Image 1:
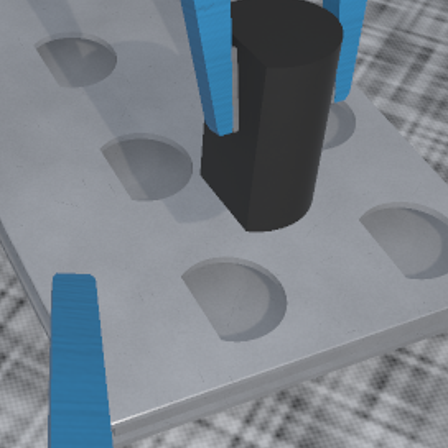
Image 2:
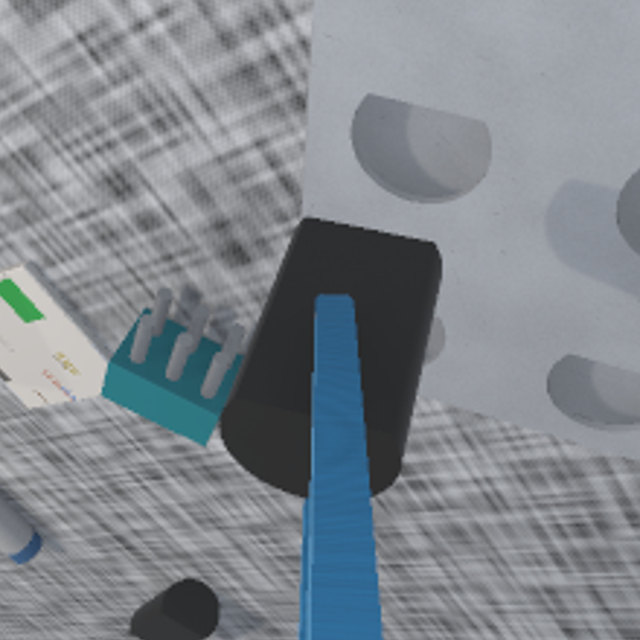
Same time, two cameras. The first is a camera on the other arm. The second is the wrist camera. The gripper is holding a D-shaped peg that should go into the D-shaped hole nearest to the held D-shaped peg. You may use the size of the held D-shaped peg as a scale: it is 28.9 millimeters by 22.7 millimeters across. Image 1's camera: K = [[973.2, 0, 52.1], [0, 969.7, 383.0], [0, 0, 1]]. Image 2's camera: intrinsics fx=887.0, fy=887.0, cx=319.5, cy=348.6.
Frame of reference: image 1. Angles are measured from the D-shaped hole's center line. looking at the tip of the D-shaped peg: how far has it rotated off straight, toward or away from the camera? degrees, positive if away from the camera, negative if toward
-4°

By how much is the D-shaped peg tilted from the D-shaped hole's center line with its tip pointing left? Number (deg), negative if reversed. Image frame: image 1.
-3

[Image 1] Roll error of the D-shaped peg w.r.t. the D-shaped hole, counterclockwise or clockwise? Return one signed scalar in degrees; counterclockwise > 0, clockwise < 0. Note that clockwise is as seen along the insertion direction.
0

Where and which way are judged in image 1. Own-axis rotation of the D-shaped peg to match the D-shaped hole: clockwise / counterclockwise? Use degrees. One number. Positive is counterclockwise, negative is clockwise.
0
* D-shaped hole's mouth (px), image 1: (230, 297)
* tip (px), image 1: (252, 193)
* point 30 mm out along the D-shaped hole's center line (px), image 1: (246, 221)
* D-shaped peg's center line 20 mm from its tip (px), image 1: (261, 124)
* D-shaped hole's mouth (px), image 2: (419, 144)
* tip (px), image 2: (365, 262)
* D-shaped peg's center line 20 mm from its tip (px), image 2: (341, 339)
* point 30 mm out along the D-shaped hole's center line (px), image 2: (380, 230)
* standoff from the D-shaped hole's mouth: 39.8 mm
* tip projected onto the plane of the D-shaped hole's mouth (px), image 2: (419, 144)
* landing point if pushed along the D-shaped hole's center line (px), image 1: (230, 298)
